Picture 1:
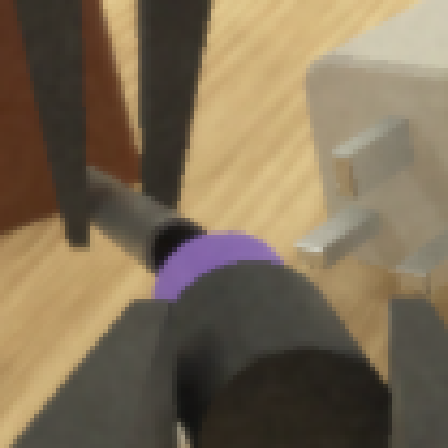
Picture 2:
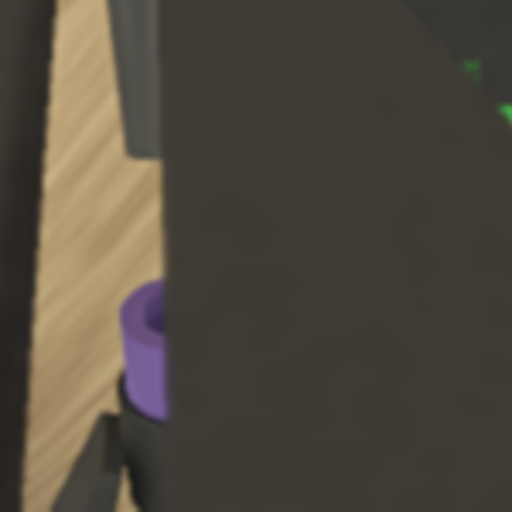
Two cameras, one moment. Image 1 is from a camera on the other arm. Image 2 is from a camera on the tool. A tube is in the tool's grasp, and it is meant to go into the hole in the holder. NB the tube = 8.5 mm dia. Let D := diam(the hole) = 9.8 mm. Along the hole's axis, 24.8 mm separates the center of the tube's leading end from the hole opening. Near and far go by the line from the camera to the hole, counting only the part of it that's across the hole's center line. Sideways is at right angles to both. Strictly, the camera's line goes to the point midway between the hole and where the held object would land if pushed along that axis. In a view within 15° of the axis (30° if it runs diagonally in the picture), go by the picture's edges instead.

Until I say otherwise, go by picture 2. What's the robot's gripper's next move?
Tilt the tube's tail end 2 degrees right and 11 degrees to the near side, pivoting on its leading end. Move the tube 0.9 mm right and 2.9 mm to the near side. Then guide it straight in.
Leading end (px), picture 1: [178, 251]
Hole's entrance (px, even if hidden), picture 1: [222, 298]
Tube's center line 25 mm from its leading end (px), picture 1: [143, 228]
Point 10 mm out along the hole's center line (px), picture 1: [206, 268]
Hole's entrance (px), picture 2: [178, 311]
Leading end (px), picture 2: [158, 147]
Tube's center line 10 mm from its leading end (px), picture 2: [149, 72]
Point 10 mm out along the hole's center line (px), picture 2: [174, 253]
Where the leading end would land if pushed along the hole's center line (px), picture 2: [170, 298]
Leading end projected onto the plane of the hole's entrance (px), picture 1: [213, 323]

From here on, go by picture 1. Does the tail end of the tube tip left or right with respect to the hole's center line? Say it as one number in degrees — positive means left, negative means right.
7

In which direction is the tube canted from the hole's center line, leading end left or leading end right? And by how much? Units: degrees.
7 degrees right

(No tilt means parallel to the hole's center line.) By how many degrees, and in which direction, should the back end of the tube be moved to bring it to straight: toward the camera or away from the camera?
9°, toward the camera

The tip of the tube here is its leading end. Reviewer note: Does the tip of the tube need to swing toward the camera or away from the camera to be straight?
The tip needs to swing 9° away from the camera.
